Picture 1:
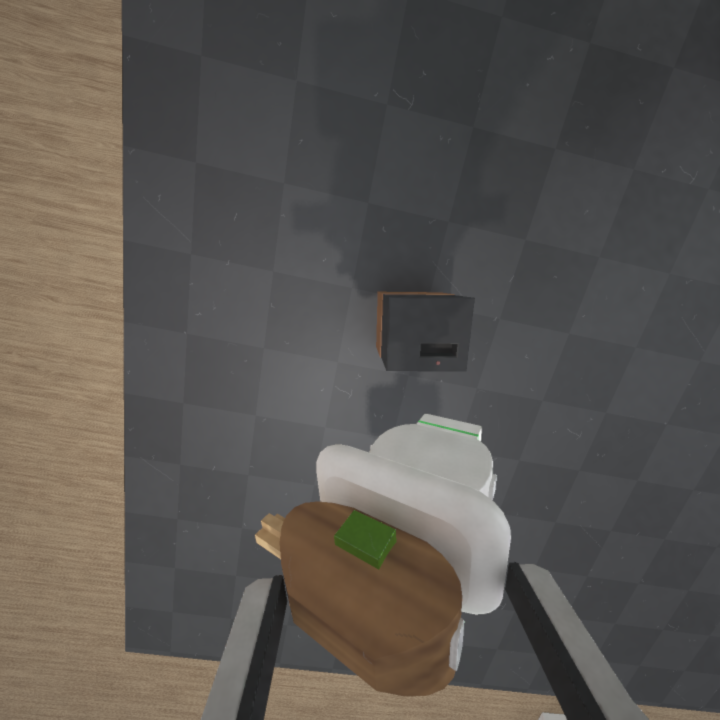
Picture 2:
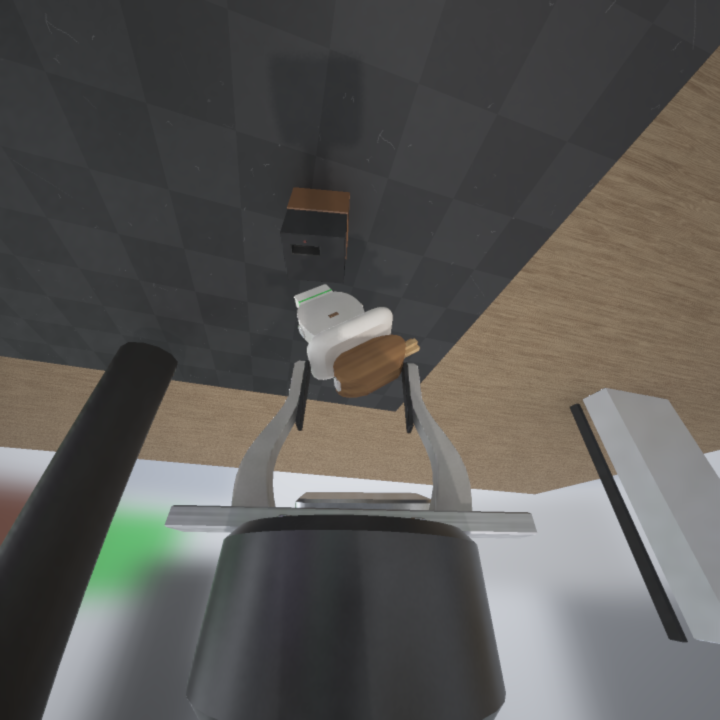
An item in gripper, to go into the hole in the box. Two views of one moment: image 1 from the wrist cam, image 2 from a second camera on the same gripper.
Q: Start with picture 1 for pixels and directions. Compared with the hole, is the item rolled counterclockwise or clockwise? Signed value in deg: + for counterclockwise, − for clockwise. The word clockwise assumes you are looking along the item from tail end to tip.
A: +3
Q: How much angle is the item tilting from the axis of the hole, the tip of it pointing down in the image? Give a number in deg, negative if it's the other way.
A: -5
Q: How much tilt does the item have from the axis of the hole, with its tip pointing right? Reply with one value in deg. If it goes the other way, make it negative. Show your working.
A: Tip at [451, 427]
50 mm back along its center line: [384, 543]
If it were straight, that would be at [545, 563]
The difference has a component of 141.9 px left
At about 5.1 px/mm, that's 141.9 / 5.1 = 27.8 mm
Its tail end leans asin(27.8 / 50) = 34° that way, so its tip points right
Final answer: +34
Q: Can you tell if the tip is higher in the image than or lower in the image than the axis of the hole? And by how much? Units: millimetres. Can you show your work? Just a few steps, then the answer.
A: Tip at [451, 427], hole at [438, 350]
Gap along the axis ≈ 58.9 mm
Pushed straight in, it lands at [415, 374]
Its miss has a component of 24.2 px down in the image
Scale that way ≈ 1.8 px/mm
Offset = 24.2 / 1.8 = 13.4 mm
Final answer: 13.4 mm lower
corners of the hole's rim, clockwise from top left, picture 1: [421, 343], [458, 344], [456, 356], [420, 356]
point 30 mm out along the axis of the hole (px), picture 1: [459, 366]
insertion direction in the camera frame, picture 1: [-0.03, -0.26, 0.96]
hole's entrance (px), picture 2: [305, 250]
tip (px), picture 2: [310, 294]
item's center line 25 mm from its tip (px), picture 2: [333, 321]
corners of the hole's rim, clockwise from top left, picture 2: [291, 244], [319, 247], [319, 255], [292, 253]
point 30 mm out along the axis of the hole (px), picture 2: [299, 278]
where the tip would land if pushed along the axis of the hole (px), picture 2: [321, 233]
